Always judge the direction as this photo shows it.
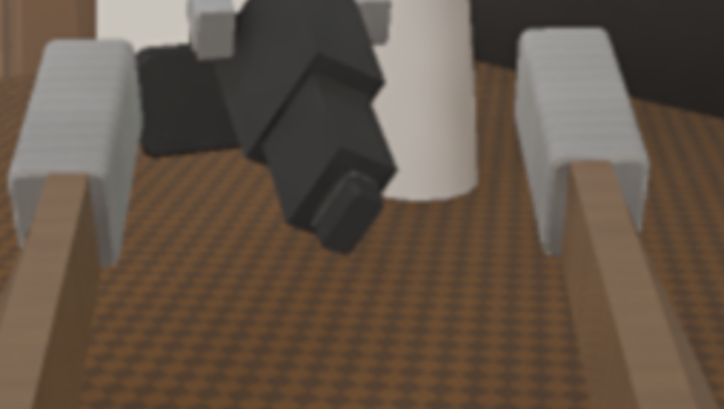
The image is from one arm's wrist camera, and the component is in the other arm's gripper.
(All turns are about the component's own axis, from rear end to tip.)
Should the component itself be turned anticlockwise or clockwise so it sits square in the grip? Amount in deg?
30° anticlockwise

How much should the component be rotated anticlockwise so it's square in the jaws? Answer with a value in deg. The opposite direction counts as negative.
30

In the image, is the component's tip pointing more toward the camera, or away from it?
toward
